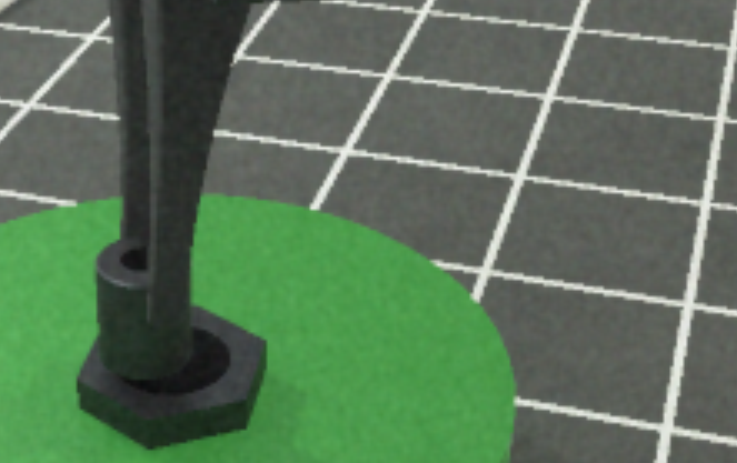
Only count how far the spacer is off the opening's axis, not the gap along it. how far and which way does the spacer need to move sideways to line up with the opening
5 mm right
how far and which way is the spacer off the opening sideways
5 mm left
